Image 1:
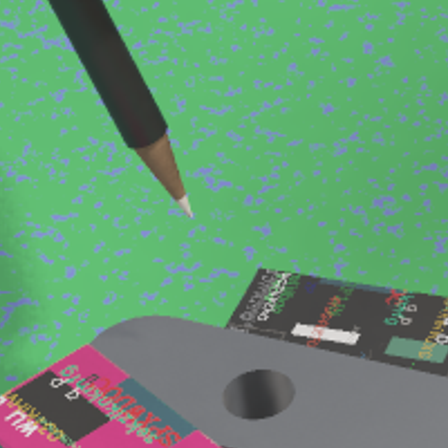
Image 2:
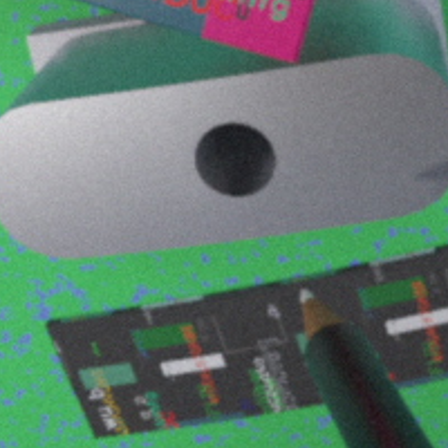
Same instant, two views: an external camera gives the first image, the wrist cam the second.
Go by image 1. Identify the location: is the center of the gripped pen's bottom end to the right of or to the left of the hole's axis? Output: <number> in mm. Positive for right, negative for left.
-5.5
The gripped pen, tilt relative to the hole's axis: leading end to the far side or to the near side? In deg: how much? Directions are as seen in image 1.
7° to the near side
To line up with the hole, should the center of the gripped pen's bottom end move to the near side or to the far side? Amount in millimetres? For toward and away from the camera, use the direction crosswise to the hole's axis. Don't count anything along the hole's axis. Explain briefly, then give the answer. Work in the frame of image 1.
Image 1: leading end at (190, 216), hole at (258, 394)
Image 2: leading end at (303, 291), hole at (235, 160)
Let g be the gap along the axis, d the offset away from image 1's camera, and s the offset to the right in image 1
s ≈ -5.5 mm
In image 1 it looks 32.1 mm out along the axis: 0.75 g + 0.67 d + 0.01 s = 32.1
In image 2 it looks 13.2 mm across the axis (right is positive): 0.86 d - 0.52 s = 13.2
Solving: g = 32.1 mm, d = 12.0 mm
Answer: 12.0 mm to the near side
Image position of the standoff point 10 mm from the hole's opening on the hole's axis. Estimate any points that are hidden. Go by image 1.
(250, 352)
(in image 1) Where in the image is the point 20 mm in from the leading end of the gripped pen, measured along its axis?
(139, 121)
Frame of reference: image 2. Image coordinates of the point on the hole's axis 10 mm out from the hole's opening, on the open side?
(228, 186)
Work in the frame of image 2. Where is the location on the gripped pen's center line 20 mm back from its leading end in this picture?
(341, 361)
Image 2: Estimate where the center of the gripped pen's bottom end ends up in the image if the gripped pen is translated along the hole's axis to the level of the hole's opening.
(313, 189)
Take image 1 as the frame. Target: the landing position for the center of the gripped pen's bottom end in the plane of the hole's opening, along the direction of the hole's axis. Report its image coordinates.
(219, 356)
